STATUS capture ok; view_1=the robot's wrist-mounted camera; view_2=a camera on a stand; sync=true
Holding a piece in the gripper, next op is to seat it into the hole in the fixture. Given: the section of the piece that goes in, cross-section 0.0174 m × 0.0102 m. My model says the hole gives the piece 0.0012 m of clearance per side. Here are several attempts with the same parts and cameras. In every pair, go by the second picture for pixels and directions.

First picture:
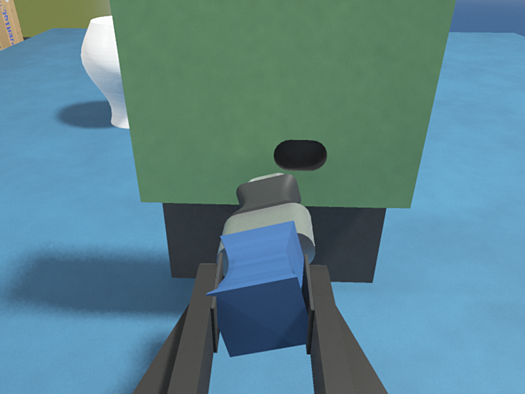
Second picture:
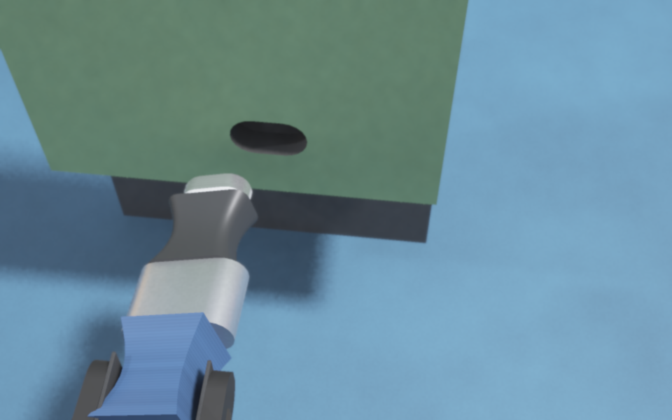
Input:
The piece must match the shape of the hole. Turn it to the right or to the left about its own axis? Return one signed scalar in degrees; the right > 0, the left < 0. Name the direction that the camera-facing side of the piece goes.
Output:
15

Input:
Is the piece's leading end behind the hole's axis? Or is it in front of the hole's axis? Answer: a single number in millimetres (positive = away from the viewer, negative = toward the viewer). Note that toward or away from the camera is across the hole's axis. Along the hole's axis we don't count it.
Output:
9.8

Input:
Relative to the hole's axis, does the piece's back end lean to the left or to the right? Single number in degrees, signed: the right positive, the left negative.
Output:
-2

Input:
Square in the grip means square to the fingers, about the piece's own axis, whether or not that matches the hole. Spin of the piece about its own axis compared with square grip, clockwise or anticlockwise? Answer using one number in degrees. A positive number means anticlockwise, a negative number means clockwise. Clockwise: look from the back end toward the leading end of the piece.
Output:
15

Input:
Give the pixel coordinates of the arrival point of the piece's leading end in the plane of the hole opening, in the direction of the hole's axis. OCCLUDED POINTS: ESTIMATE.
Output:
(227, 153)

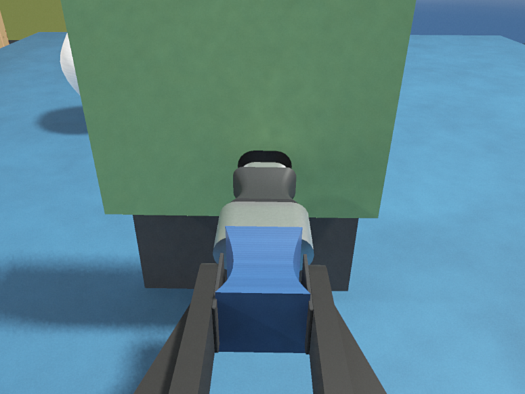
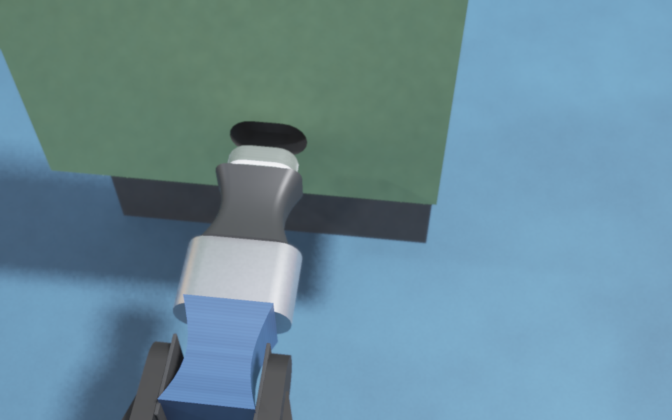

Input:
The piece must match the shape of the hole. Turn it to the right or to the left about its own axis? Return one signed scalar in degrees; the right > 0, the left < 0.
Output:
0

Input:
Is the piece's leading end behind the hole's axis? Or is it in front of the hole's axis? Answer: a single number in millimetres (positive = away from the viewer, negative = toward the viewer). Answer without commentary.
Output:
0.0

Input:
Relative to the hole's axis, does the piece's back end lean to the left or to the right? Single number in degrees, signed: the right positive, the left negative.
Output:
0

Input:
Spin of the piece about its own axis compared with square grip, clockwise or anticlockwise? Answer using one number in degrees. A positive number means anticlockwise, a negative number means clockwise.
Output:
0

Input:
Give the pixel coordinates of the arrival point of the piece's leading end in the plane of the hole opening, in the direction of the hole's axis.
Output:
(268, 138)

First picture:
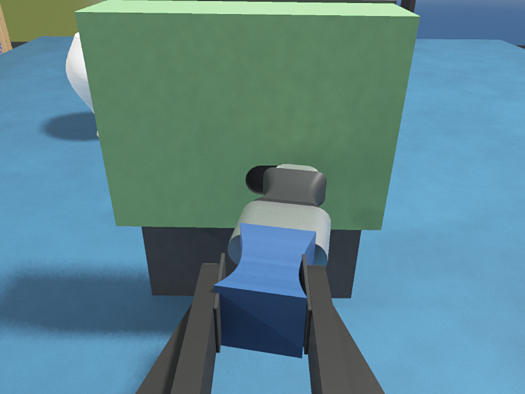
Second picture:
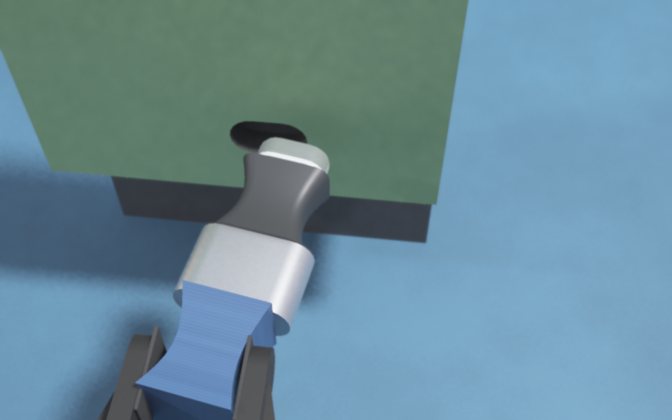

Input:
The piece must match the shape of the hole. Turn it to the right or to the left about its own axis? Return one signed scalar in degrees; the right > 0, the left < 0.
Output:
0

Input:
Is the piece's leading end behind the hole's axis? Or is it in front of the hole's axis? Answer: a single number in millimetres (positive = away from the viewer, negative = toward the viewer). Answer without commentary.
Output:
-7.8

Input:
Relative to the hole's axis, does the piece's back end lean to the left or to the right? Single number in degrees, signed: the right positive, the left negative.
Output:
-10

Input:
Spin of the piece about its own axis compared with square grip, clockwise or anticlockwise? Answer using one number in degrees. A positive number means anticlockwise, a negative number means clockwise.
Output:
0

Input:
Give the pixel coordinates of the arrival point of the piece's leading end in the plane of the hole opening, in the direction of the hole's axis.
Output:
(301, 124)

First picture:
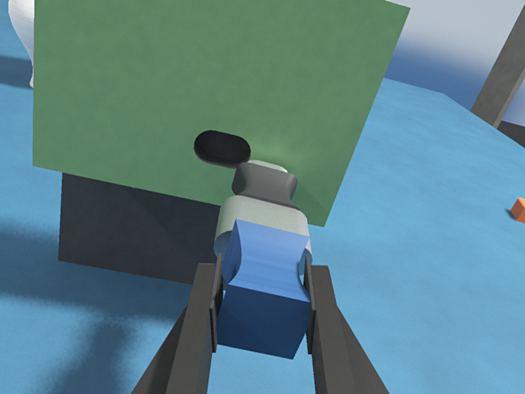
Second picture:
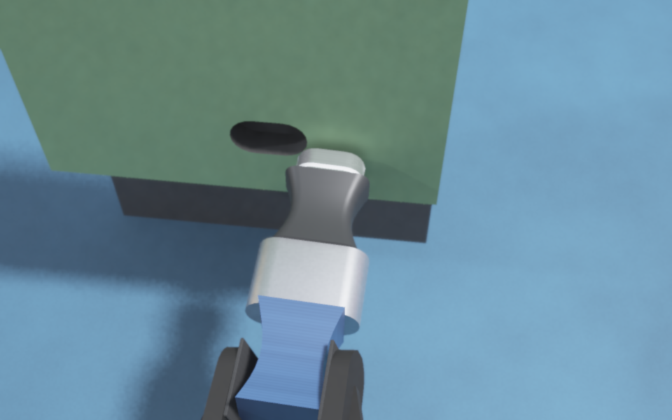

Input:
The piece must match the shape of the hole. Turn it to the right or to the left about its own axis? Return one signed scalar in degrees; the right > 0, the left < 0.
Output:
-1

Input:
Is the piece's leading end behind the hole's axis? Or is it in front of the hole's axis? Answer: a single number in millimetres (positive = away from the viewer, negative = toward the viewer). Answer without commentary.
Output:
2.6

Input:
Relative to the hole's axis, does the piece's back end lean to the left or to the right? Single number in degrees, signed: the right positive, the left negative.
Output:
-2

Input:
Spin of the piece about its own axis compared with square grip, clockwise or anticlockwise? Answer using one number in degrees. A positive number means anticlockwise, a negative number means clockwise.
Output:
-15

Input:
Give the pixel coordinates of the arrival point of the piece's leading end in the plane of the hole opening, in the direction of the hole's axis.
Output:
(332, 156)

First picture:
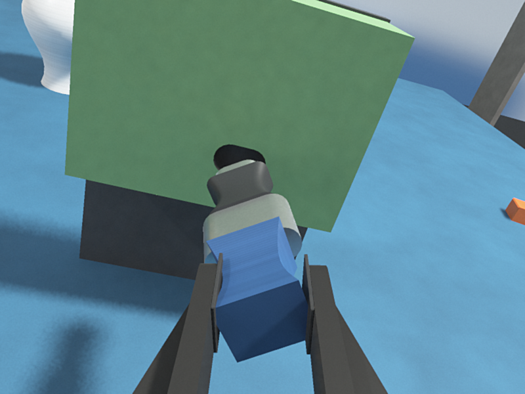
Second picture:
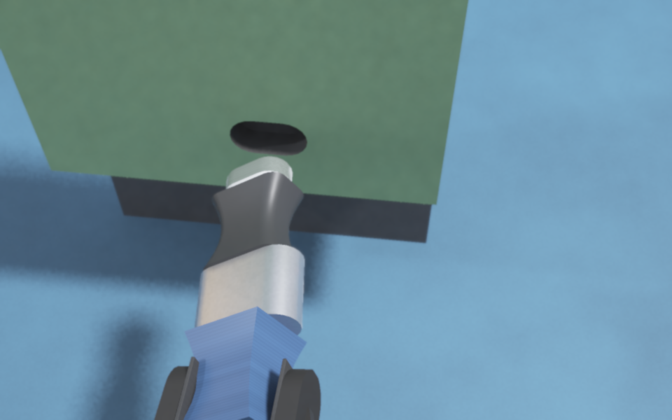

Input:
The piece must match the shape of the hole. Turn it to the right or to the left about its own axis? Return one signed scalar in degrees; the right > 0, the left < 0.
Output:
33

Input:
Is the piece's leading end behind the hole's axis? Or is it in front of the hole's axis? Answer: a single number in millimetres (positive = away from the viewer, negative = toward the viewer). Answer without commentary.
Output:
-0.4

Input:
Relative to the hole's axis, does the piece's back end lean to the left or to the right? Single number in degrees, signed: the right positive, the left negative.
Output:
5

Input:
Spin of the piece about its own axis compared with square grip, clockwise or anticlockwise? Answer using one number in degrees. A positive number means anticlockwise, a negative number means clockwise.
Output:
18

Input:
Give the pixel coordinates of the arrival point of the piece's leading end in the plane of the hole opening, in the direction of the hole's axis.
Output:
(266, 137)

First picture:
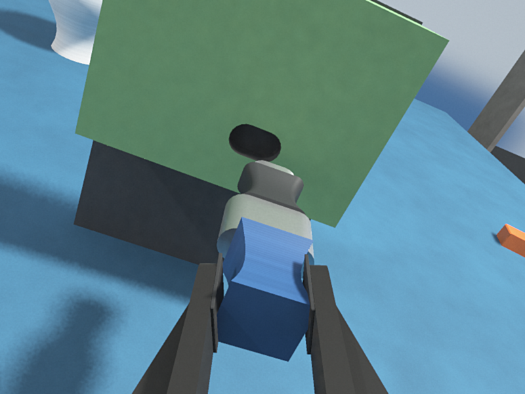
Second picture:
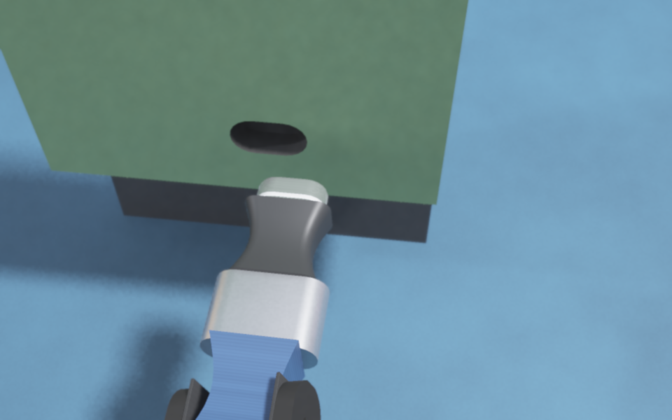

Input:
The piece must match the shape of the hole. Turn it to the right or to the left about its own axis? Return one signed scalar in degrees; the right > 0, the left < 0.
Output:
3

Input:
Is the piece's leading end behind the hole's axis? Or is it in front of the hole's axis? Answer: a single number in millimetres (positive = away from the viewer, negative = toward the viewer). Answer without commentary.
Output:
2.8

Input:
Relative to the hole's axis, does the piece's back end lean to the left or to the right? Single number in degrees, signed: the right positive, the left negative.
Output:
-2

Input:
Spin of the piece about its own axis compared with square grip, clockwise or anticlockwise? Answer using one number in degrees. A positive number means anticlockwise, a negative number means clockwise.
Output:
-19

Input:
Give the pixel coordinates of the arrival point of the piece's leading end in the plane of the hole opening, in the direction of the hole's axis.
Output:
(300, 151)
